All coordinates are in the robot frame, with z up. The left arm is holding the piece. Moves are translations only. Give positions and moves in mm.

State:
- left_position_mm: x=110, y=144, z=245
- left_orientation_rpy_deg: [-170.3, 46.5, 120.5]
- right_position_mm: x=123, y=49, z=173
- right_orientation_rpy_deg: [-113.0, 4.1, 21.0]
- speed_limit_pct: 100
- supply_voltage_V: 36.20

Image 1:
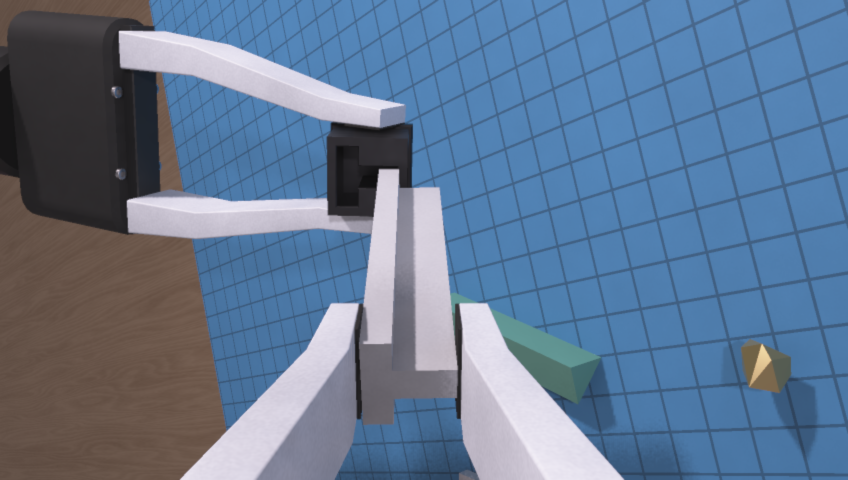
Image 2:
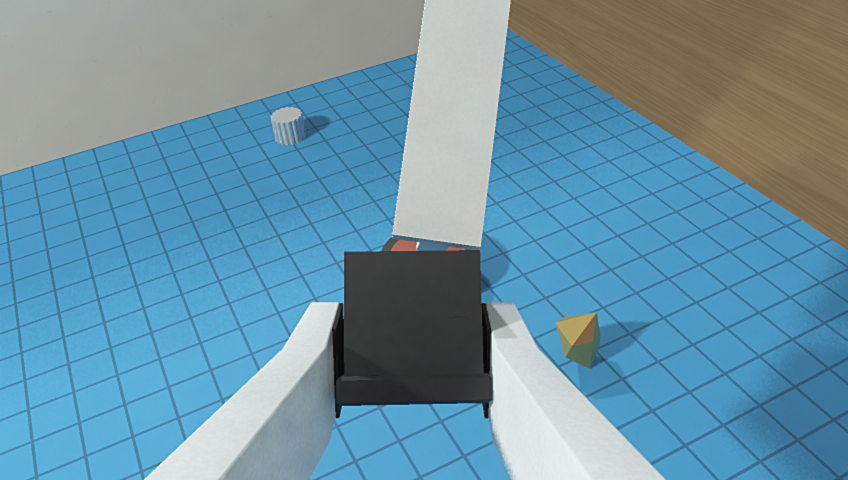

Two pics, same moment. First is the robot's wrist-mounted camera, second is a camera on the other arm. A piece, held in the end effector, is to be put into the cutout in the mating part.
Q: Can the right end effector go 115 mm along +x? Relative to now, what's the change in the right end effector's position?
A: x=115, y=0, z=0
